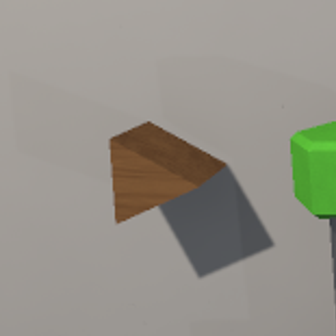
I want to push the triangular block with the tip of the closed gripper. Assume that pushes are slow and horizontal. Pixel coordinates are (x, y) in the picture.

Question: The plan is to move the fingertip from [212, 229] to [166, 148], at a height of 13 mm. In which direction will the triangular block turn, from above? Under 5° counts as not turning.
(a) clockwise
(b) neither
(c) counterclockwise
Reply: c
